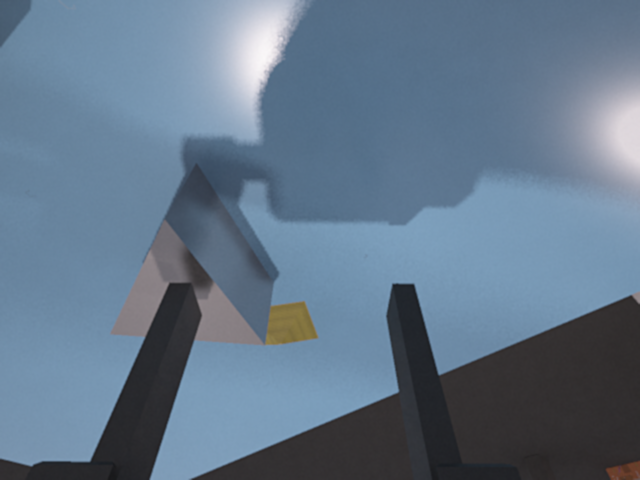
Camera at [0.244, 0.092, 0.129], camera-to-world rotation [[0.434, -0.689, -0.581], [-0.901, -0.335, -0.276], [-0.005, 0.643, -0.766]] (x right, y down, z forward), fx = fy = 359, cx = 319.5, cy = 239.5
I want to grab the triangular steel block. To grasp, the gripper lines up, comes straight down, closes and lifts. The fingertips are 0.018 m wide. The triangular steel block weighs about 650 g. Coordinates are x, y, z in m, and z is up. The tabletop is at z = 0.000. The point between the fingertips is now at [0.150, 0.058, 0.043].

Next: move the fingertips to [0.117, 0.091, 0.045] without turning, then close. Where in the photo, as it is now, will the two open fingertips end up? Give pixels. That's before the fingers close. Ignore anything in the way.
[89, 325] and [268, 326]

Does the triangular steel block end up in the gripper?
No.

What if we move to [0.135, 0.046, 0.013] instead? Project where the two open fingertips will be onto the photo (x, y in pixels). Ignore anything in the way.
[232, 273] and [382, 274]

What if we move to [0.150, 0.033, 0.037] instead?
[265, 303] and [440, 304]
